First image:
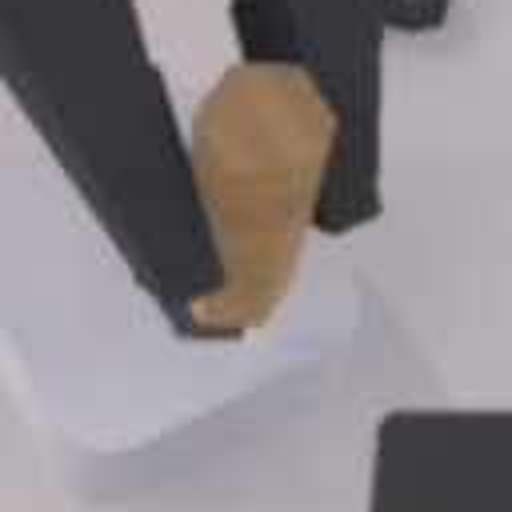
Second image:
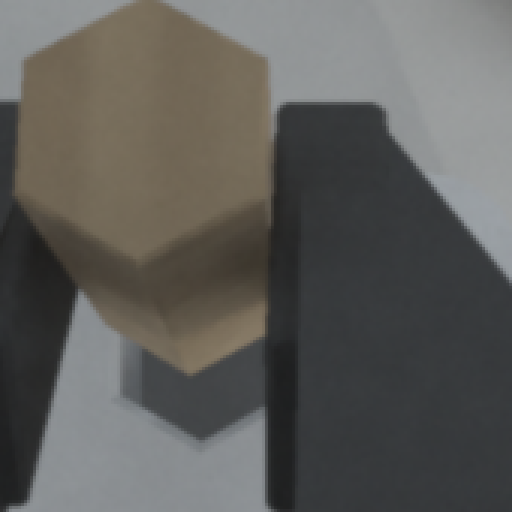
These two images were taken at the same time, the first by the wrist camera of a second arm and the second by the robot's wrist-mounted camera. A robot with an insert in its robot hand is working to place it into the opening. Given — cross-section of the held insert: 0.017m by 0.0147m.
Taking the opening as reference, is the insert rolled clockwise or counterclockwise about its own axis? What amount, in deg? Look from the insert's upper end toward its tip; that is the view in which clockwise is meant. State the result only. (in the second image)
1° clockwise
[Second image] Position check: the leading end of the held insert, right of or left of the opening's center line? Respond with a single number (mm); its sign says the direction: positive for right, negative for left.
0
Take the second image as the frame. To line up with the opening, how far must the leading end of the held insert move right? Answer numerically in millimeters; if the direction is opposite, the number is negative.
0
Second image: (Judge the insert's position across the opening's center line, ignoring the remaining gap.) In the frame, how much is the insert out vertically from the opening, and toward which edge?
4 mm, toward the top edge
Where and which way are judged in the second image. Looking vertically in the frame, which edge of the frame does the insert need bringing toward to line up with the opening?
The bottom edge
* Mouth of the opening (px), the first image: (211, 289)
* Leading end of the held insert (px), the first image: (232, 279)
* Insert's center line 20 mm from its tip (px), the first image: (246, 208)
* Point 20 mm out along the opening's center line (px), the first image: (223, 222)
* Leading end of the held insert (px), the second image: (192, 279)
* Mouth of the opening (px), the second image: (201, 346)
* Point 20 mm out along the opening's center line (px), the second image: (184, 304)
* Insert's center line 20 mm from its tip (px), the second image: (173, 221)
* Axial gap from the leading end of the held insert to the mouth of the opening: 10 mm
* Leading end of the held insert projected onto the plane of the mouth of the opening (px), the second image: (200, 302)
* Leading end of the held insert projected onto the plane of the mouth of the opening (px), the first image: (225, 311)
